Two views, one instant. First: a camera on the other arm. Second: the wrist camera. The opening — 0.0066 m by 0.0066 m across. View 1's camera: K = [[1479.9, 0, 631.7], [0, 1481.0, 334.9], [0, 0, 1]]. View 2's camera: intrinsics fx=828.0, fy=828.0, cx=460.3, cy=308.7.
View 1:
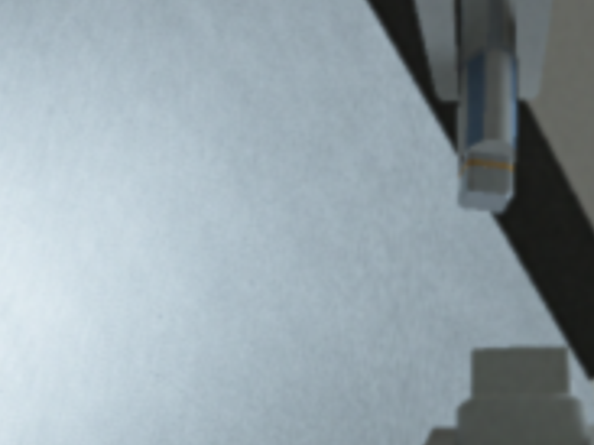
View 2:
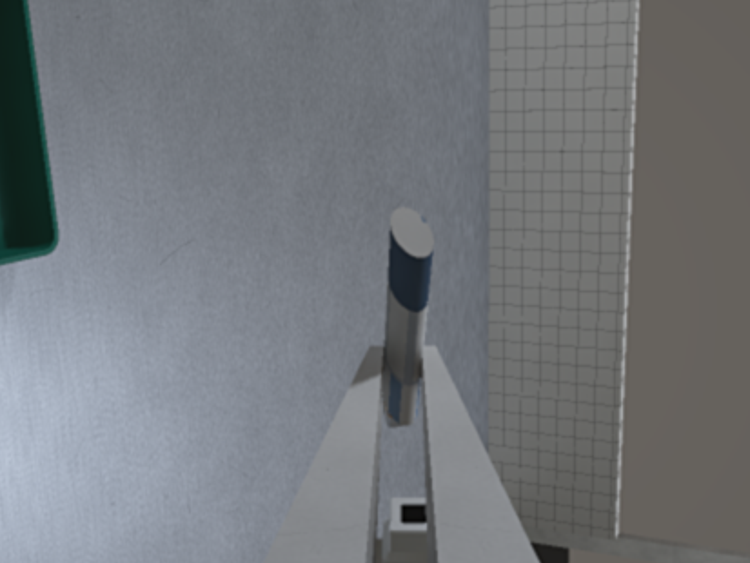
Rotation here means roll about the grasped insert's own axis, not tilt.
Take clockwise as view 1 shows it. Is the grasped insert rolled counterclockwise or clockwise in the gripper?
Clockwise
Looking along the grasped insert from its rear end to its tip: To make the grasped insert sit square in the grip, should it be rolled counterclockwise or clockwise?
Clockwise
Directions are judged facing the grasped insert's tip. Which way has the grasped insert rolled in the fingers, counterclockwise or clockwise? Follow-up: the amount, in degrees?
15 degrees clockwise
